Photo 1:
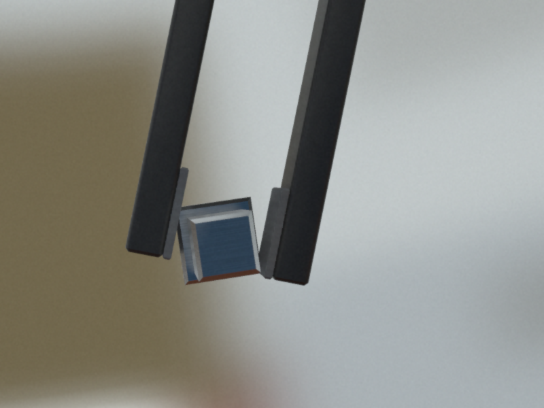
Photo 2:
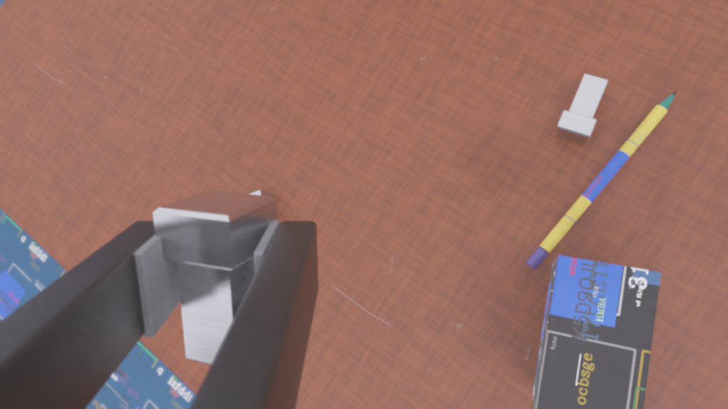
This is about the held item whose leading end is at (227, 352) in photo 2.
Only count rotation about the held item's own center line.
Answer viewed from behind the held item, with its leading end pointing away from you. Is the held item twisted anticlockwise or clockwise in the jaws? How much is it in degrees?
20 deg clockwise
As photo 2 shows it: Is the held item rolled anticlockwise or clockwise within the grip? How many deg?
20 deg clockwise
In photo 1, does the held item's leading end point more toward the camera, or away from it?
toward
